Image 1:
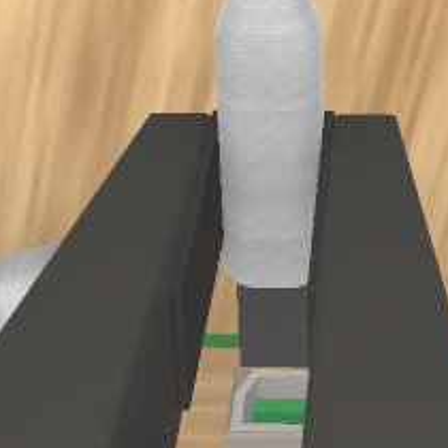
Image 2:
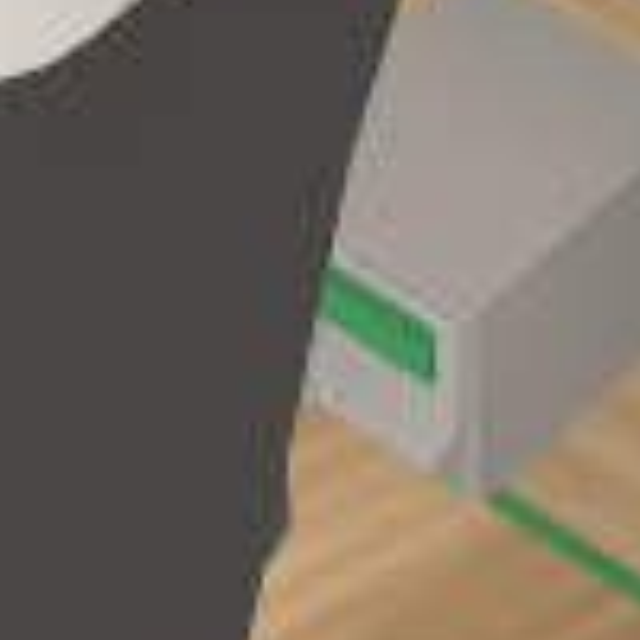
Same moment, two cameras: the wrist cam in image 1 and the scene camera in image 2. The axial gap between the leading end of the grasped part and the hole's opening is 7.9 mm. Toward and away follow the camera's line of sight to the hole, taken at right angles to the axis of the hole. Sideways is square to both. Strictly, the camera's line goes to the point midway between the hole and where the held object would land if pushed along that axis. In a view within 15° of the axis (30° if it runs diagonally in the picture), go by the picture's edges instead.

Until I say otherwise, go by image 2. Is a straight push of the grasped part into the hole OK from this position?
Yes. It's lined up and straight, so slide it straight in.
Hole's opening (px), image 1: (280, 399)
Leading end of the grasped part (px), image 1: (279, 346)
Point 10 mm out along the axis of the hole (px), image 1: (278, 330)
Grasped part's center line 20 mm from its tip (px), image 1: (274, 198)
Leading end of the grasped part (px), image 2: (215, 459)
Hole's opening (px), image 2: (352, 340)
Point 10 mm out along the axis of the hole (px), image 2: (177, 495)
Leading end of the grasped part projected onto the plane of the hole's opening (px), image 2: (352, 338)
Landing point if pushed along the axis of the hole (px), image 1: (280, 400)
